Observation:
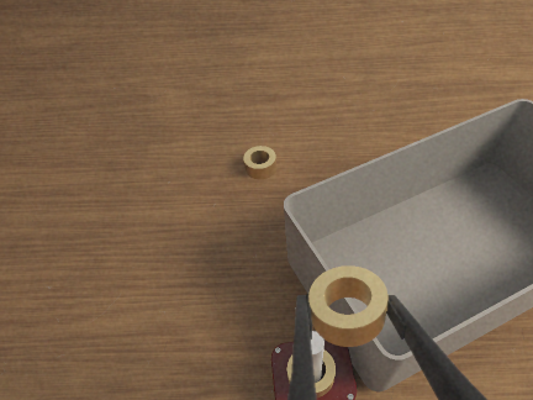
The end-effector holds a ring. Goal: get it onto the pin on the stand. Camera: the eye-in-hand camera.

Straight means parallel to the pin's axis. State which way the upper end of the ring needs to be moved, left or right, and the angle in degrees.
Right, 6 degrees

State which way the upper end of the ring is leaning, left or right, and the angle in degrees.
Left, 6 degrees

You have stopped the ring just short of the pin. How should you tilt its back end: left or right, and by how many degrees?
Right, 6°

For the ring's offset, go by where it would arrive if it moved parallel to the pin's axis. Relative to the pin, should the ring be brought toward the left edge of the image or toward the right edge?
It should be brought toward the left edge.

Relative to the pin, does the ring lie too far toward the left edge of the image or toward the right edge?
It lies too far toward the right edge.

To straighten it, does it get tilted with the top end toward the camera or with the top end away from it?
Top toward

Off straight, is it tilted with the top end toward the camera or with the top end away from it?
Top away

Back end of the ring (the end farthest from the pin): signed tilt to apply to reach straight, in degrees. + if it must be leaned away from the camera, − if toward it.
-8°

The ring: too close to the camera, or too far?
Too close
